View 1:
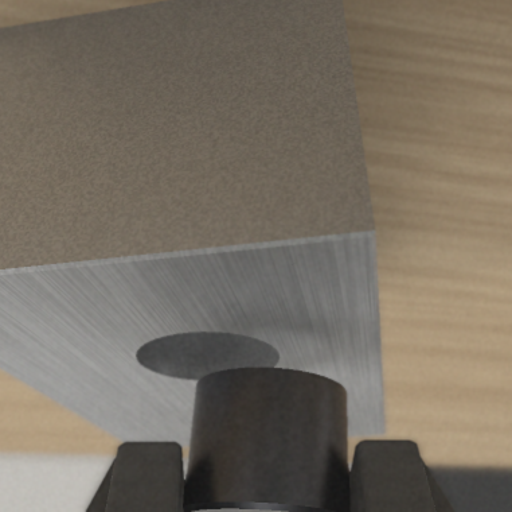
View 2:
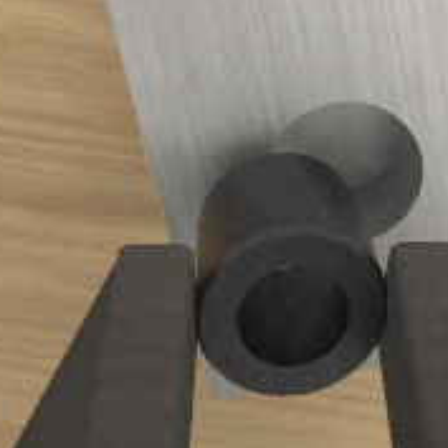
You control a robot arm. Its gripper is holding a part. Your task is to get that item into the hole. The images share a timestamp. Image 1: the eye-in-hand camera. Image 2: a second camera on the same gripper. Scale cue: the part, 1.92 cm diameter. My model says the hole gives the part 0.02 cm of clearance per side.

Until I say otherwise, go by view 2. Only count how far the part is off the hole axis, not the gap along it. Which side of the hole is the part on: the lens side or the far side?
the far side

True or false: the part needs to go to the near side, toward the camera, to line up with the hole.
True

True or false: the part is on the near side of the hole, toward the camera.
False

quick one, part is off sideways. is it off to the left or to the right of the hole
to the left

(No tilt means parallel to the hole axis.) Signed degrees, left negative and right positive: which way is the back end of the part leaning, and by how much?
+4°
